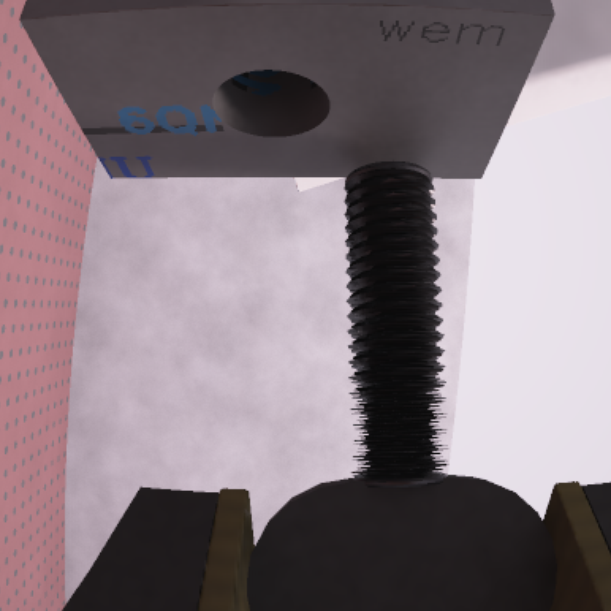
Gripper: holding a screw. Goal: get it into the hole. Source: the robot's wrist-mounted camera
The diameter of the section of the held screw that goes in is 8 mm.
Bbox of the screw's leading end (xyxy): [345, 160, 432, 194]
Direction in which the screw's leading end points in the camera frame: [-0.02, -0.95, 0.31]
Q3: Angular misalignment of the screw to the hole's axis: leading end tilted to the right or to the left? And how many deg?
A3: Left, 1 degree
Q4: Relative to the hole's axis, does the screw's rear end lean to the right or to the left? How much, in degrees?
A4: Right, 1 degree
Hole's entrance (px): (271, 106)
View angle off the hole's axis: 55 degrees
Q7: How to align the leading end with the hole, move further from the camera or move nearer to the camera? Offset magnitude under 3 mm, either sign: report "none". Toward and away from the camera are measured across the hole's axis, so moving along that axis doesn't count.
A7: Nearer
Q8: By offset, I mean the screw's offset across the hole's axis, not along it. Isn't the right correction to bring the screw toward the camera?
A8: Yes
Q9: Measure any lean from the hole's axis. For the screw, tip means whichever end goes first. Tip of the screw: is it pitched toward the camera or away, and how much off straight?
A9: Toward, 5°
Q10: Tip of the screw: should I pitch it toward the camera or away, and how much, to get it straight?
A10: Away, 5°
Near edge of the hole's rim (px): (265, 69)
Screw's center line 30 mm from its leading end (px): (401, 533)
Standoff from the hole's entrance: 2 mm
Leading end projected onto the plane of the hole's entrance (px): (387, 161)
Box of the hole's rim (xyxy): [212, 70, 329, 136]
